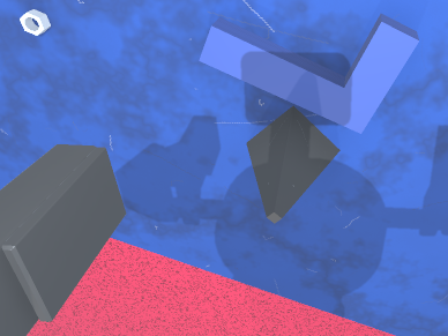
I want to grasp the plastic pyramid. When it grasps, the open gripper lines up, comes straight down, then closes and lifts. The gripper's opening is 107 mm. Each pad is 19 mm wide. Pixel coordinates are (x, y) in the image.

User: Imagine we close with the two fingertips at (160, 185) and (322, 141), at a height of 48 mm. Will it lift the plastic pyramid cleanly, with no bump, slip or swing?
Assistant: No
